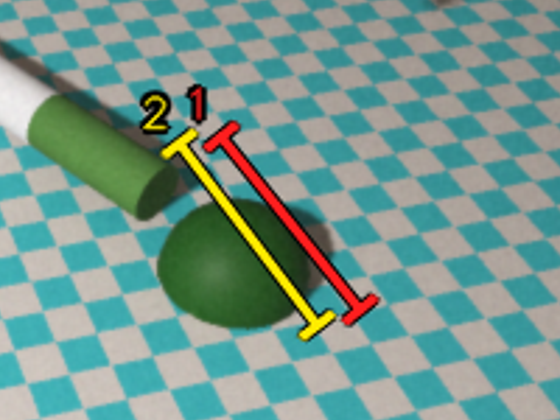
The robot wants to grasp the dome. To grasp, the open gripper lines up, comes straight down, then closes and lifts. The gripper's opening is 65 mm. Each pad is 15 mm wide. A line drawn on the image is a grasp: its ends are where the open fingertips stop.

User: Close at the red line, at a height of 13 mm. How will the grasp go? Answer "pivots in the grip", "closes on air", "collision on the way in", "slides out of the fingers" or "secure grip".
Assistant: slides out of the fingers
